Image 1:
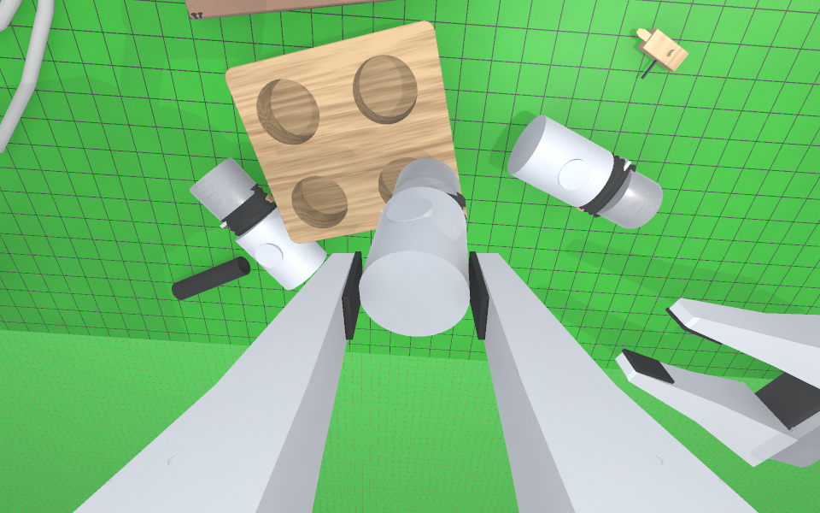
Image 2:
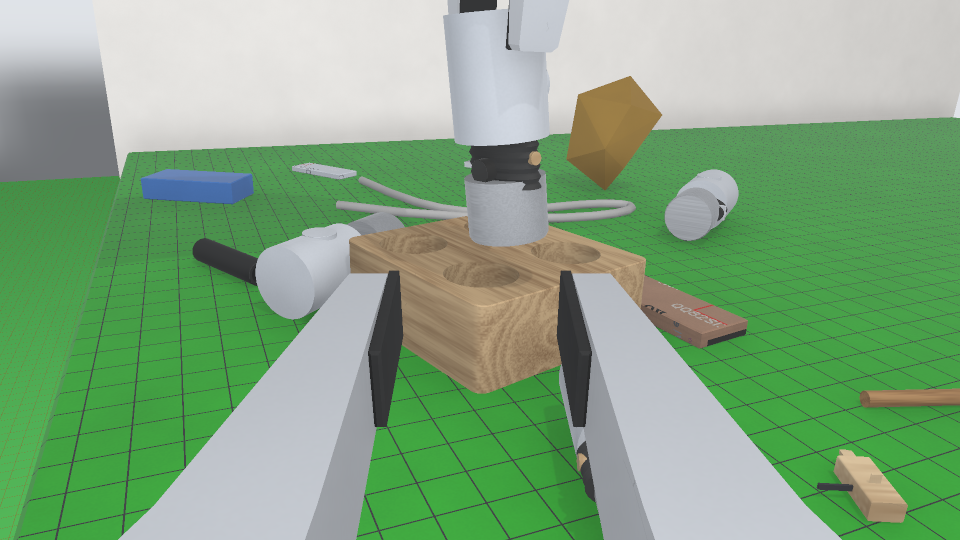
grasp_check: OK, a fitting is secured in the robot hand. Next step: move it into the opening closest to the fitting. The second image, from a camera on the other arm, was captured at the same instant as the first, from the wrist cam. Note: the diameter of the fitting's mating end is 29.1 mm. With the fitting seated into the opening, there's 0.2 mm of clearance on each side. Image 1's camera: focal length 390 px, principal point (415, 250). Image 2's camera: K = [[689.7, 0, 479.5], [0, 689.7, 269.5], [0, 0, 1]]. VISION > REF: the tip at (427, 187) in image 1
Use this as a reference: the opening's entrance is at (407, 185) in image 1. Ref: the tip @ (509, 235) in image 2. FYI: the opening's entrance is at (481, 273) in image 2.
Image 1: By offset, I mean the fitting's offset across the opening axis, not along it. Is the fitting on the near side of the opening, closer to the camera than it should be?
Yes
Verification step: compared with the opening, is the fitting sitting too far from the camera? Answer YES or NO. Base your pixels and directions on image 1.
NO
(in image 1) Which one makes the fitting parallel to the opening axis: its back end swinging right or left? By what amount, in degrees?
right, 3.1°
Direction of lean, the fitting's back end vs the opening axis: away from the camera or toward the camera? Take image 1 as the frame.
away
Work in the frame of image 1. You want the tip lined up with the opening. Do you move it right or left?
left
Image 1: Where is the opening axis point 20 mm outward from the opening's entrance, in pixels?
(405, 200)
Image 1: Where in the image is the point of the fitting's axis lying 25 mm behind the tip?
(424, 213)
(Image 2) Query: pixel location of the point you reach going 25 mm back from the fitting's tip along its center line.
(504, 167)
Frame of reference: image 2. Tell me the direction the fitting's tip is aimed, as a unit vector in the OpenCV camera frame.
[0.08, 0.94, 0.33]
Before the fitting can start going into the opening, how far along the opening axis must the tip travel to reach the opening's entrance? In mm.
17.8 mm
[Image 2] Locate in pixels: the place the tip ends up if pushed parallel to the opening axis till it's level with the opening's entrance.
(507, 280)
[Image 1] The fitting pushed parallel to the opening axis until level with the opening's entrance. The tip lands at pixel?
(427, 175)
